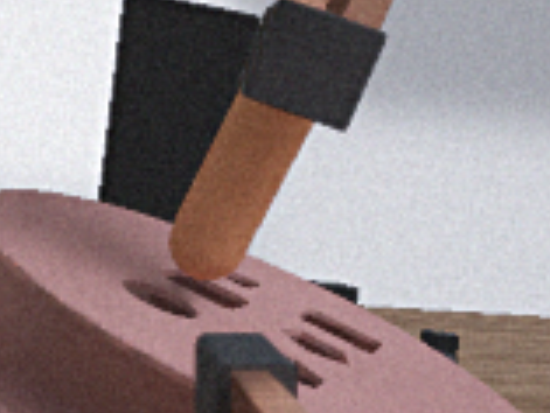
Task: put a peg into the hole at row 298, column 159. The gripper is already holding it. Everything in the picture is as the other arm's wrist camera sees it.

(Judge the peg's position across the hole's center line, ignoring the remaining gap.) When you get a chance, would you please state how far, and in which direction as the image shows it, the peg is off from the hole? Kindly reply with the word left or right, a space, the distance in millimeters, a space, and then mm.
right 4 mm

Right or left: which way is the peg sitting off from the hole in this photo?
right

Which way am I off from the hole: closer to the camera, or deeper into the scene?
Deeper into the scene.

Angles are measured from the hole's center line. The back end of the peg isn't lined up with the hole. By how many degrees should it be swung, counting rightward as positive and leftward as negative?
-2.9°

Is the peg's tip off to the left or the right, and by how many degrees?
The left, 2.9°
